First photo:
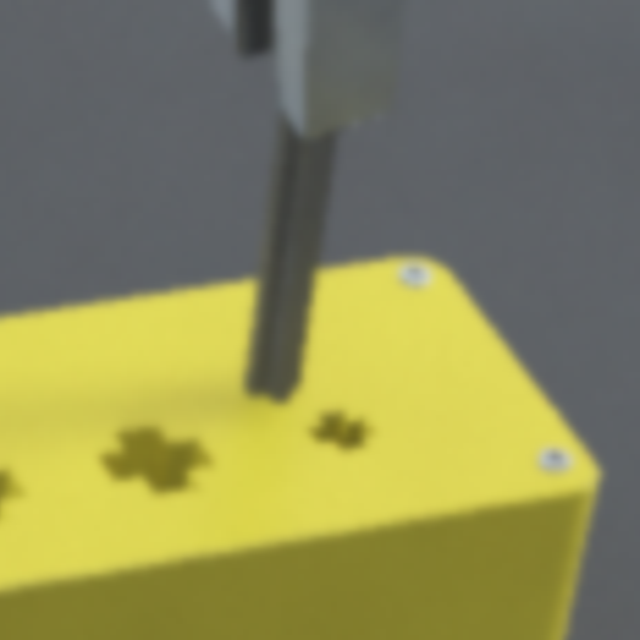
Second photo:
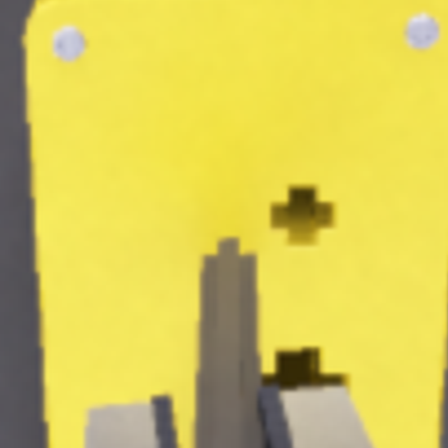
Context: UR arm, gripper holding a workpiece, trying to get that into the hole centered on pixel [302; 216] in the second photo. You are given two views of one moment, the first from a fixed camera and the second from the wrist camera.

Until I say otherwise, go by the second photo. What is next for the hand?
Move the workpiece 0.010 m to the right and 0.005 m nearer to the camera. Then slide it straight in.
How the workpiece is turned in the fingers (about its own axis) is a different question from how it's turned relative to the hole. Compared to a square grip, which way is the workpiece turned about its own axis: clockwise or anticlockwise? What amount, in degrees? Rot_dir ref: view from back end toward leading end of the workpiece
0°
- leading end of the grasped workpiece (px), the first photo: (271, 390)
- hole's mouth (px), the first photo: (341, 430)
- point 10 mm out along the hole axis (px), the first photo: (351, 365)
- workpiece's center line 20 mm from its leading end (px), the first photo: (289, 258)
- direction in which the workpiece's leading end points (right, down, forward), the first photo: [-0.06, 0.73, 0.68]
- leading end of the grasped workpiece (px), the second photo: (229, 262)
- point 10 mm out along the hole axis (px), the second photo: (306, 244)
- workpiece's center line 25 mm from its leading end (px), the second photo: (229, 341)
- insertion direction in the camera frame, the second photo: [0.09, -0.49, 0.87]
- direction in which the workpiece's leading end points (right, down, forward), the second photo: [0.10, -0.49, 0.87]
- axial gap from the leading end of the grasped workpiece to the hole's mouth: 0.001 m
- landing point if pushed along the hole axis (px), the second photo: (229, 260)
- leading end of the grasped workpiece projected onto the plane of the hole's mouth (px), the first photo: (270, 395)
